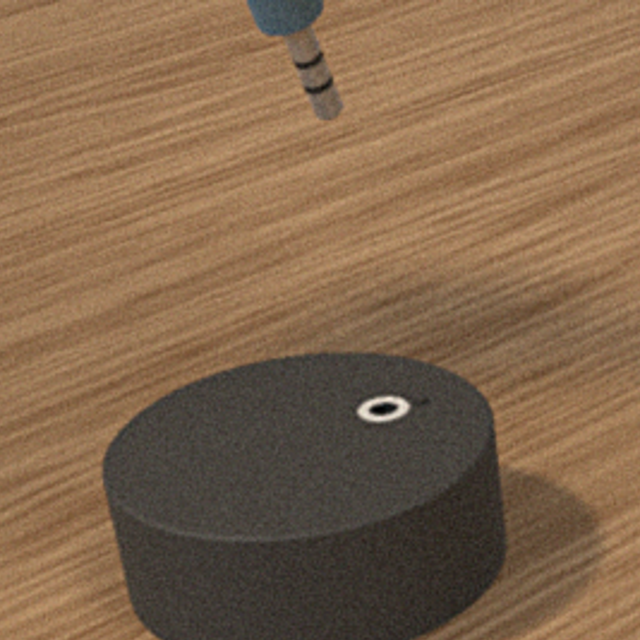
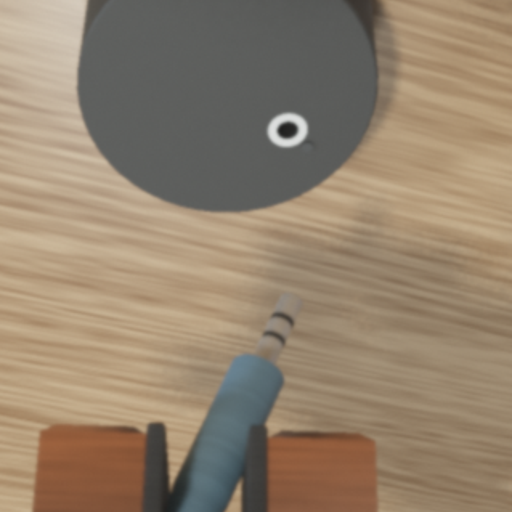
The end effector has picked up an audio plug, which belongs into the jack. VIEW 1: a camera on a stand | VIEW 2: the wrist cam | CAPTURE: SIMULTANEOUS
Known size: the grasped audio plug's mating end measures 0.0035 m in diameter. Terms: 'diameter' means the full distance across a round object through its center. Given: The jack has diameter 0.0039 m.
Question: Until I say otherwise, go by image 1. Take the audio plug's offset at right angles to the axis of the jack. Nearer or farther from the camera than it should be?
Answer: farther
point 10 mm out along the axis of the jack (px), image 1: (373, 336)
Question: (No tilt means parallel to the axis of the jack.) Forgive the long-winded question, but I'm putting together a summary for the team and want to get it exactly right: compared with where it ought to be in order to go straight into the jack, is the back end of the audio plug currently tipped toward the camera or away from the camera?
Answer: Toward
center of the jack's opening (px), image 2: (287, 130)
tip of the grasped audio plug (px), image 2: (292, 298)
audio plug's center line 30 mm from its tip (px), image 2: (214, 465)
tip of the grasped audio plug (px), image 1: (330, 113)
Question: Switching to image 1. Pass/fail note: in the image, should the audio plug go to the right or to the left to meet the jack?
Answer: To the right
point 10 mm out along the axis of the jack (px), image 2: (288, 172)
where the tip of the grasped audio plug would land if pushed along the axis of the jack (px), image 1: (371, 406)
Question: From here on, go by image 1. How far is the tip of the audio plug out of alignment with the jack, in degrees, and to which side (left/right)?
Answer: 12 degrees, right
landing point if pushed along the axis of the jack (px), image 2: (288, 120)
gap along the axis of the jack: 38.0 mm
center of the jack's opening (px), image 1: (383, 409)
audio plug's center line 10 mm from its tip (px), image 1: (302, 43)
